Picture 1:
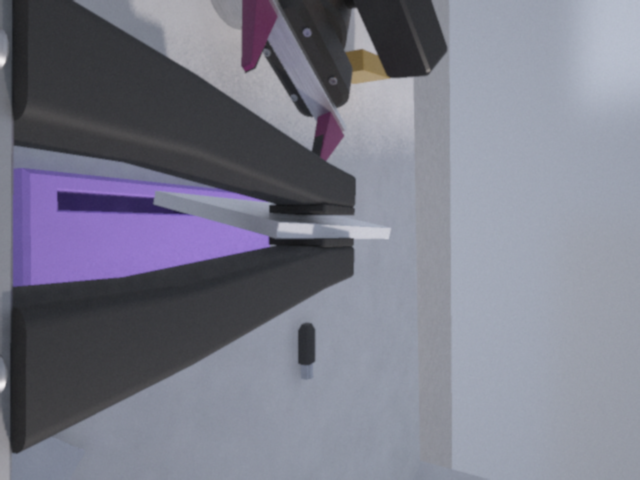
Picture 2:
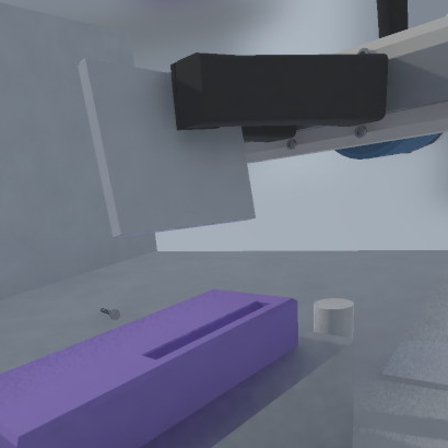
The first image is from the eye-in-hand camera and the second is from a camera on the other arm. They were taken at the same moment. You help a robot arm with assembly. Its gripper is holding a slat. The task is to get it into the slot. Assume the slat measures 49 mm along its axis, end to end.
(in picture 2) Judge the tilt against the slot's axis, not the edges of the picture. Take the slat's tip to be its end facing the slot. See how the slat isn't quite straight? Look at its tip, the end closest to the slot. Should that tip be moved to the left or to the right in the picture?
Left
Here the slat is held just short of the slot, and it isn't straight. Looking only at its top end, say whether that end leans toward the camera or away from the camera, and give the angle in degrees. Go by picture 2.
Away from the camera, 10°
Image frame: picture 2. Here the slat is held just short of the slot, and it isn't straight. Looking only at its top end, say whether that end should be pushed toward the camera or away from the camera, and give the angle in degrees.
Toward the camera, 10°
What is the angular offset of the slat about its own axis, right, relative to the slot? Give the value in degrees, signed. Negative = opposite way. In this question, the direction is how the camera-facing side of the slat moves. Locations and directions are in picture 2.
-1
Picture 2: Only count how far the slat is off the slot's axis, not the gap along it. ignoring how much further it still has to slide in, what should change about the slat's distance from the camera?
make it farther
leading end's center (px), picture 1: (230, 204)
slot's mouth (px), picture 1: (143, 204)
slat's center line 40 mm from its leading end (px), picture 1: (321, 226)
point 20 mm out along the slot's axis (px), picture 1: (181, 204)
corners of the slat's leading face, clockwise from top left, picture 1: (154, 190), (286, 204), (285, 214), (153, 204)
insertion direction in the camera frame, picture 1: [-0.87, -0.03, 0.49]
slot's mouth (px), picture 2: (214, 325)
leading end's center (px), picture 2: (193, 226)
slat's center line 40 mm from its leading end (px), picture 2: (171, 104)
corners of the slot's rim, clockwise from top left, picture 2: (143, 354), (258, 300), (271, 302), (156, 358)
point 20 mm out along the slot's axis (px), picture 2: (210, 274)
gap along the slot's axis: 38 mm
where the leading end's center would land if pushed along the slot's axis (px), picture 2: (203, 331)
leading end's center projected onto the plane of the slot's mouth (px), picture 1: (157, 205)
